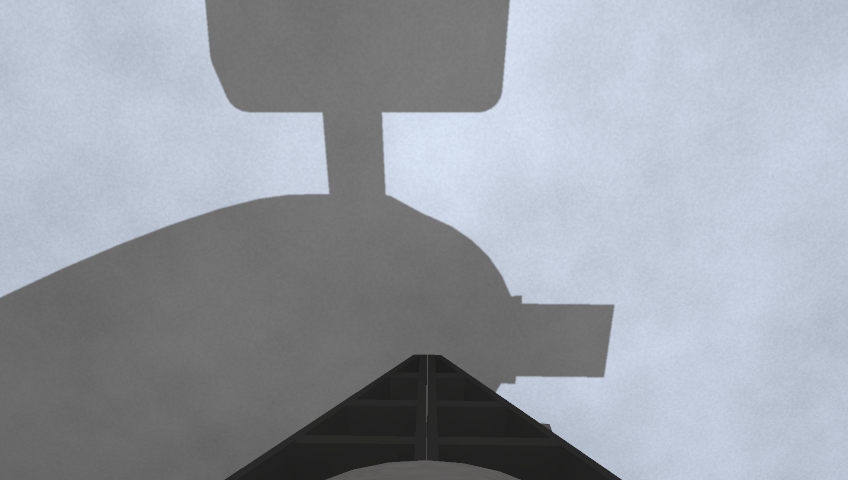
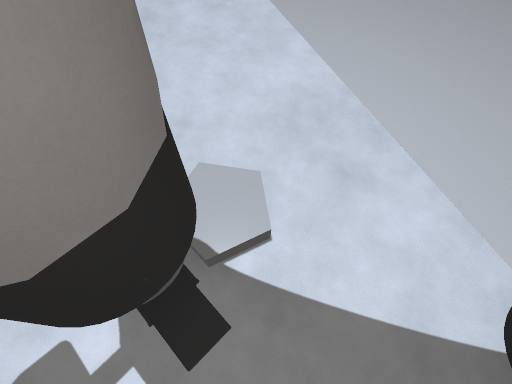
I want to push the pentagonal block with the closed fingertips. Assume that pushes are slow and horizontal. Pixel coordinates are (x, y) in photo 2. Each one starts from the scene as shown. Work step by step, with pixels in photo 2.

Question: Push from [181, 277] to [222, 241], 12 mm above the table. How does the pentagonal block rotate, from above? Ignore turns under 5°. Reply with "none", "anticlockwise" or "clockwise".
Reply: Center of mass: [220, 209]
Looking along the push, its line passes 21 mm right of the center of mass.
Pushing on the right turns it counterclockwise.
Answer: anticlockwise

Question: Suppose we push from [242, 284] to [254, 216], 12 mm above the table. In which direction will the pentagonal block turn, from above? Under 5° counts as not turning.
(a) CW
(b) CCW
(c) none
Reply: Center of mass: [220, 209]
Looking along the push, its line passes 27 mm right of the center of mass.
Pushing on the right turns it counterclockwise.
Answer: b

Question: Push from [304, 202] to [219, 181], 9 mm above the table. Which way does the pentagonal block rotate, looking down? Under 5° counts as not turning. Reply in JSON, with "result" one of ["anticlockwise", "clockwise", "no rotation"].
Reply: Center of mass: [220, 209]
Looking along the push, its line passes 24 mm right of the center of mass.
Pushing on the right turns it counterclockwise.
Answer: {"result": "anticlockwise"}

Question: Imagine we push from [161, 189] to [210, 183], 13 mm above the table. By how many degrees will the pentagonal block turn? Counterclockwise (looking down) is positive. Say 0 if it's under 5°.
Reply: Center of mass: [220, 209]
Looking along the push, its line passes 22 mm left of the center of mass.
Pushing on the left turns it clockwise.
Answer: -26

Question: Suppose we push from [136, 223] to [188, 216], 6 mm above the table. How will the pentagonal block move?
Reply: Center of mass: [220, 209]
Looking along the push, its line passes 1 mm right of the center of mass.
That leaves almost no lever to turn it.
Answer: It slides along with almost no turn.

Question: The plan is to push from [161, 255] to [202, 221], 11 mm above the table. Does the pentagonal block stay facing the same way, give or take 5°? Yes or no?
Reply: Center of mass: [220, 209]
Looking along the push, its line passes 1 mm left of the center of mass.
That leaves almost no lever to turn it.
Answer: Yes
